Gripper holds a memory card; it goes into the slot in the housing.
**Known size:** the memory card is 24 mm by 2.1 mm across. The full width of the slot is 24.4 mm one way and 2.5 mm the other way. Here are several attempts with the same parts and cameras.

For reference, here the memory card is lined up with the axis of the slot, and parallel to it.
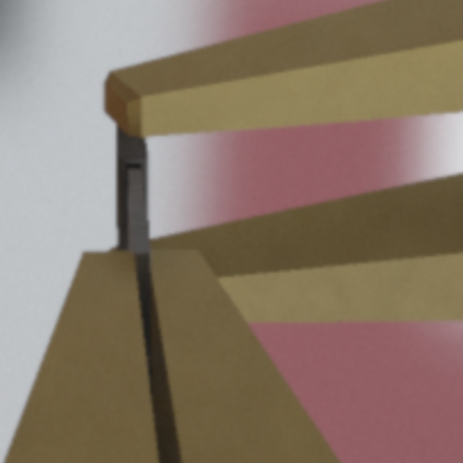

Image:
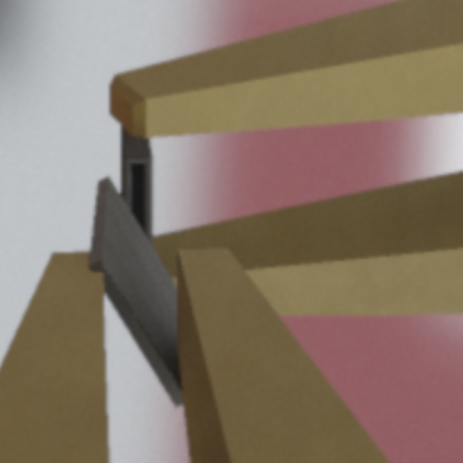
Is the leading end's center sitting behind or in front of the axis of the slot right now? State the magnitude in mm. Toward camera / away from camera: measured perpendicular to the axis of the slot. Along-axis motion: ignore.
in front, 3.0 mm

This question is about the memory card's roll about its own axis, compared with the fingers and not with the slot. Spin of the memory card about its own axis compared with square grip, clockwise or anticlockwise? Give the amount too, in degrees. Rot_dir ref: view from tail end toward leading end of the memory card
anticlockwise, 29 degrees

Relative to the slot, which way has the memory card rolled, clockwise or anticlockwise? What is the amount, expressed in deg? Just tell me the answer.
anticlockwise, 29 degrees
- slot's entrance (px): x=138, y=230
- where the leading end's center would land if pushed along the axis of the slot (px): x=137, y=214

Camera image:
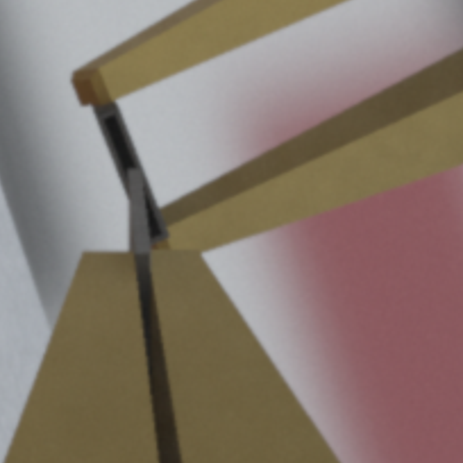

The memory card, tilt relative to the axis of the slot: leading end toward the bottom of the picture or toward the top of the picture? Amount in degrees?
up, 11 degrees

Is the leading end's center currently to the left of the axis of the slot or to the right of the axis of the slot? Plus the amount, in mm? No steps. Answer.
left, 2.0 mm

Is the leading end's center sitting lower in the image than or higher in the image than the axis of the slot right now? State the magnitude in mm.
lower, 5.0 mm

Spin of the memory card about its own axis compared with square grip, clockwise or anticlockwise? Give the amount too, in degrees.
0 degrees

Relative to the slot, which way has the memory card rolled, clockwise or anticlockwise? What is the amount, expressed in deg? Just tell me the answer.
clockwise, 20 degrees
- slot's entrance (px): x=132, y=176
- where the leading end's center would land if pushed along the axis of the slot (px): x=122, y=203

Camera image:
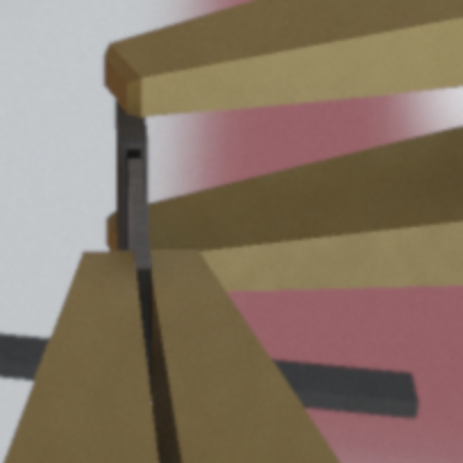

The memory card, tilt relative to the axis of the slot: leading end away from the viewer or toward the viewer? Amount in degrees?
0 degrees

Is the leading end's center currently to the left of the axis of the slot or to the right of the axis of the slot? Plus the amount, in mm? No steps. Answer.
0.0 mm

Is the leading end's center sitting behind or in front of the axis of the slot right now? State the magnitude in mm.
0.0 mm

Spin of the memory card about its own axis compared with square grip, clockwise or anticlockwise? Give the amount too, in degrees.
0 degrees

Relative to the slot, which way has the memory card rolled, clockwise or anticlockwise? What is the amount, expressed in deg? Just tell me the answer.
0 degrees
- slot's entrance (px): x=133, y=215
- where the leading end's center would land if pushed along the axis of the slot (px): x=133, y=215

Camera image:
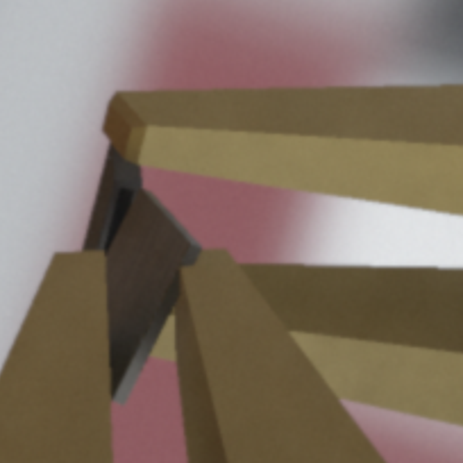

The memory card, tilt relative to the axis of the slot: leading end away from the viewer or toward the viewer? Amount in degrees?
away, 7 degrees

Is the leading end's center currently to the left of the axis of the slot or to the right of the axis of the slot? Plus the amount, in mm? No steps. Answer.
right, 0.5 mm

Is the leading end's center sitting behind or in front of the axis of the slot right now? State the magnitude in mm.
in front, 1.9 mm

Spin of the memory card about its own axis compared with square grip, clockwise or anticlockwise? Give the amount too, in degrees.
clockwise, 28 degrees

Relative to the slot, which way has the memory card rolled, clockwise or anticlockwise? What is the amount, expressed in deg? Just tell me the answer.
clockwise, 14 degrees
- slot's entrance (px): x=109, y=256
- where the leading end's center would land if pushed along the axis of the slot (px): x=112, y=245

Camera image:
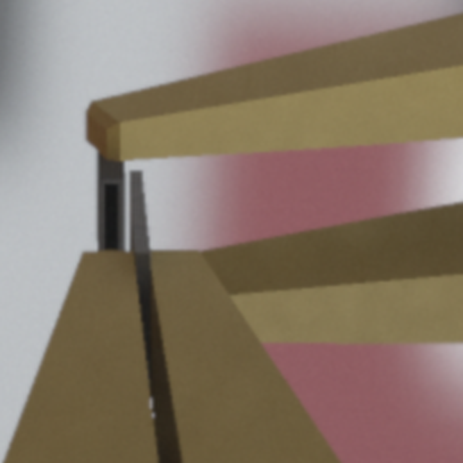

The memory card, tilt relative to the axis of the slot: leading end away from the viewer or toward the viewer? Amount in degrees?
toward, 3 degrees

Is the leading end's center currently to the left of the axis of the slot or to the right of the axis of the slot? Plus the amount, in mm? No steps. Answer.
right, 4.2 mm

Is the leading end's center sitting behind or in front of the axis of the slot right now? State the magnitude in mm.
in front, 6.0 mm

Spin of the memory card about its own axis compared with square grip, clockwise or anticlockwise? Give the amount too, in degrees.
0 degrees

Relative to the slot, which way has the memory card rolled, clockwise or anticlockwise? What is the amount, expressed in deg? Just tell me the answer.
0 degrees
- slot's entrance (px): x=111, y=252
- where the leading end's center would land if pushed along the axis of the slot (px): x=133, y=217

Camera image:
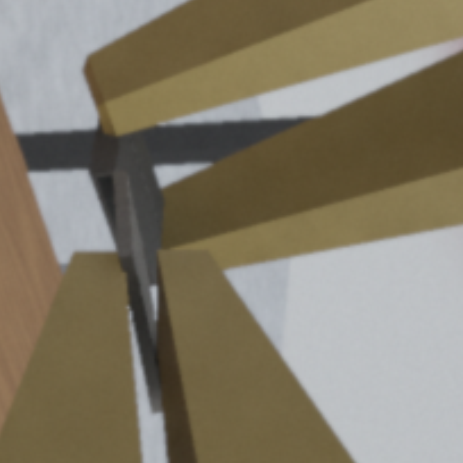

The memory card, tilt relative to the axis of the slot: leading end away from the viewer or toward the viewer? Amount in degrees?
away, 19 degrees

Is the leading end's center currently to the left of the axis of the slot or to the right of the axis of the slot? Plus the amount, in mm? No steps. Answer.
right, 1.8 mm

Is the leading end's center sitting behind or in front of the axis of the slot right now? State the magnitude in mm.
in front, 6.3 mm

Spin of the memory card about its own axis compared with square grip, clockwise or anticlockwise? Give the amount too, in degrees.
anticlockwise, 11 degrees

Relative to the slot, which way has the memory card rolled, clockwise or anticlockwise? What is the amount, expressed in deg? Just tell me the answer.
clockwise, 4 degrees
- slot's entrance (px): x=123, y=231
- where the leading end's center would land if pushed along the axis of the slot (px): x=137, y=204

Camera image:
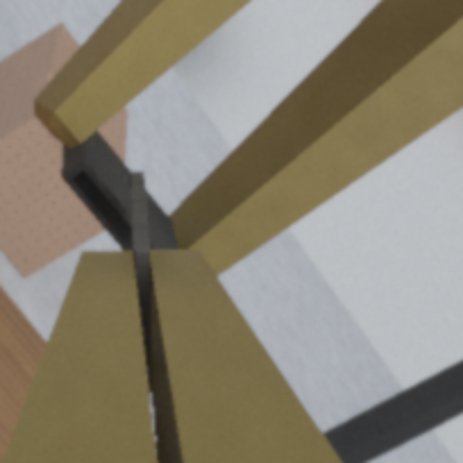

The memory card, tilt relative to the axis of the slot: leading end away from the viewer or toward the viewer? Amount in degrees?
away, 2 degrees

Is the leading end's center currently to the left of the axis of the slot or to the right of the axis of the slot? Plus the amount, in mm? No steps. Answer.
right, 2.1 mm

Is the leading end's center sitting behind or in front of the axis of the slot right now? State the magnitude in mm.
behind, 1.2 mm

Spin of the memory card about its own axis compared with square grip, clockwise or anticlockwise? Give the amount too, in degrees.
0 degrees

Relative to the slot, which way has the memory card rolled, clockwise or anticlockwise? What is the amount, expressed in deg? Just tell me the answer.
clockwise, 37 degrees
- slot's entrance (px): x=123, y=229
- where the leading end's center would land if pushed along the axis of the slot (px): x=137, y=234
